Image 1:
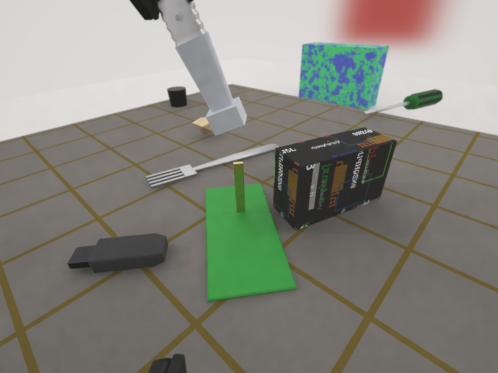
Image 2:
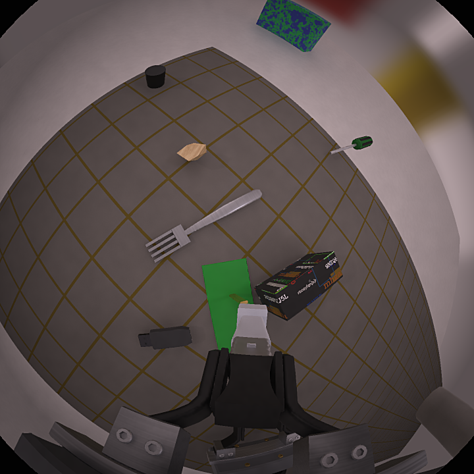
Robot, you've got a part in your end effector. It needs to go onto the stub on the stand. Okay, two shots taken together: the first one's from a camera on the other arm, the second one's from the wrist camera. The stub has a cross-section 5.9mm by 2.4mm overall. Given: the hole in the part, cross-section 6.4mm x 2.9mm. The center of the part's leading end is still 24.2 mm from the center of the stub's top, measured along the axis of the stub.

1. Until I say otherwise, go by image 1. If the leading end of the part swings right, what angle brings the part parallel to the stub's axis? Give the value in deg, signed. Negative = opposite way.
-21
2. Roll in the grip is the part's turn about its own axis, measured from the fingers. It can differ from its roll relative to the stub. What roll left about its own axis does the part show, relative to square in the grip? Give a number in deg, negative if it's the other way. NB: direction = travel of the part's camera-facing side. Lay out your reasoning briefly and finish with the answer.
Across its leading end, its midline runs from (217, 130) to (246, 120)
Square in the fingers, that would run from (217, 130) to (246, 120)
So it's rolled about 0°
=> 0
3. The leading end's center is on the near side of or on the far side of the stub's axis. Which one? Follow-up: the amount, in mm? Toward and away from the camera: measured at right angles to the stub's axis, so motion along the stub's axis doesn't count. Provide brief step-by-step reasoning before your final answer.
Image 1: leading end at (231, 125), stub at (238, 162)
Image 2: leading end at (252, 314), stub at (244, 302)
Let g be the gap along the axis, d the offset away from image 1's camera, and s the offset to the right in image 1
s ≈ -2.6 mm
In image 1 it looks 20.1 mm out along the axis: 0.88 g + 0.47 d = 20.1
In image 2 it looks 8.4 mm out along the axis: 0.36 g - 0.6 d + 0.72 s = 8.4
Solving: g = 24.2 mm, d = -2.6 mm
=> 2.6 mm to the near side
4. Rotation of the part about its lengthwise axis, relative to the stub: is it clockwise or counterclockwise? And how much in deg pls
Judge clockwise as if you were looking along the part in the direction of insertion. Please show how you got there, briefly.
Across its leading end, its midline runs from (217, 130) to (246, 120)
Matched to the stub, that would run from (216, 132) to (246, 119)
So it's rolled about 13° clockwise
=> 13 degrees clockwise
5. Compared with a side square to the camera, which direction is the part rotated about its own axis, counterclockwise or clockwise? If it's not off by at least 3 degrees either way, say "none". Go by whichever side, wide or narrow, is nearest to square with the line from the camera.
clockwise
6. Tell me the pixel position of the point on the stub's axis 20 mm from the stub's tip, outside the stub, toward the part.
(236, 131)
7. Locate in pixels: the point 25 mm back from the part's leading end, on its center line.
(210, 80)
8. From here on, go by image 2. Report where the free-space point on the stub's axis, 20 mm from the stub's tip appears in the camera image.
(253, 308)
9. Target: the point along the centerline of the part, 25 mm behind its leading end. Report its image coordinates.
(251, 328)
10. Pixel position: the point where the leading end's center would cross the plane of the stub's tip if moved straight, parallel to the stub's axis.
(241, 306)
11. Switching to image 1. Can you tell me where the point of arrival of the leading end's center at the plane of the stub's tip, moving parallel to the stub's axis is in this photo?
(233, 165)
